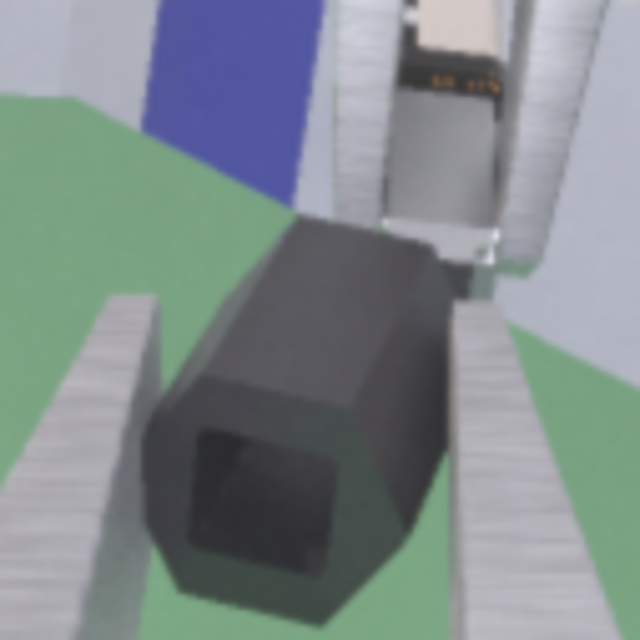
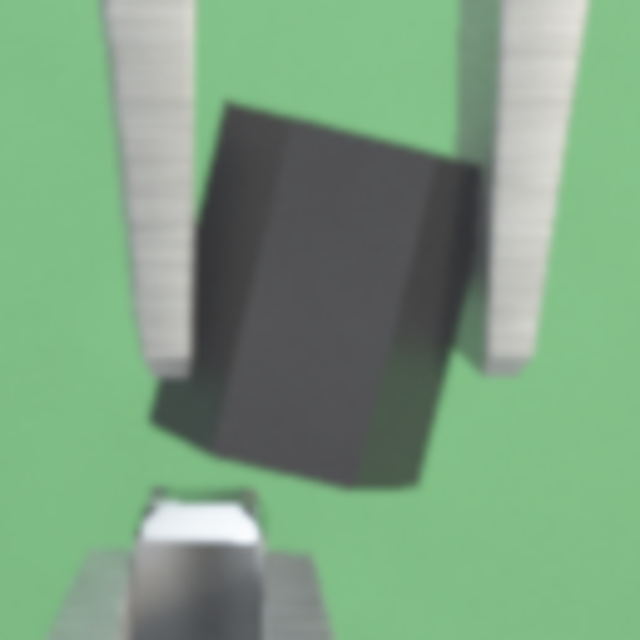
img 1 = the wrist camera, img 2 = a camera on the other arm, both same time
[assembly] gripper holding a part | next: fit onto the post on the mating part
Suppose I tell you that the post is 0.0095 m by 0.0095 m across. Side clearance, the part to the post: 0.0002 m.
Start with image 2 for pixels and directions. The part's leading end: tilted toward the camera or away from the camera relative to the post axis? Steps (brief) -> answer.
If it were straight, the part would be seen about 78° from end-on
It's seen about 82° from end-on
Its back end leans 82 - 78 = 4° away from the camera, so its leading end points toward the camera
Final answer: Toward

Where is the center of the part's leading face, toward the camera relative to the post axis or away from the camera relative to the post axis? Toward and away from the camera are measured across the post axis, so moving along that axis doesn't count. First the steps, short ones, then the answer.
Image 2: leading end at (282, 458), post at (202, 496)
Image 1: leading end at (353, 330), post at (434, 291)
Let g be the gap along the axis, d the offset away from image 2's camera, and s the offset to the right in image 2
s ≈ 5.9 mm
In image 2 it looks 2.9 mm out along the axis: 0.97 g + 0.23 d = 2.9
In image 1 it looks 2.8 mm out along the axis: 0.43 g + 0.9 d - 0.1 s = 2.8
Solving: g = 2.4 mm, d = 2.6 mm
Final answer: Away

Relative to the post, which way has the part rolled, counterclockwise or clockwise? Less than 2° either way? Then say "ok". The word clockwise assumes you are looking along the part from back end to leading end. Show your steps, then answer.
Across its leading end, its midline runs from (154, 427) to (409, 488)
Matched to the post, that would run from (154, 427) to (409, 488)
So it's rolled about 0°
Final answer: ok

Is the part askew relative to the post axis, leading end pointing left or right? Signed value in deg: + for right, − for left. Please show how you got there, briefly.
Leading end at (282, 458)
20 mm back along its center line: (347, 194)
If it were straight, that would be at (287, 188)
The difference has a component of 60.9 px right
At about 13.76 px/mm, that's 60.9 / 13.76 = 4.4 mm
Its back end leans asin(4.4 / 20) = 13° that way, so its leading end points left
Final answer: -13
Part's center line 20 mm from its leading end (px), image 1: (280, 468)
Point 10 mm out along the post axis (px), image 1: (434, 351)
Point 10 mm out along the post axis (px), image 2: (203, 361)
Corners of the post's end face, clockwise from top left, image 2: (151, 483), (256, 485), (254, 509), (145, 507)
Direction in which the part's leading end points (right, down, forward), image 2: [-0.24, 0.96, 0.11]
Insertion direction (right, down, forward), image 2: [-0.03, 0.98, 0.20]
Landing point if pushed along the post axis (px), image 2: (282, 488)
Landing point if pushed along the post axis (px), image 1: (354, 316)
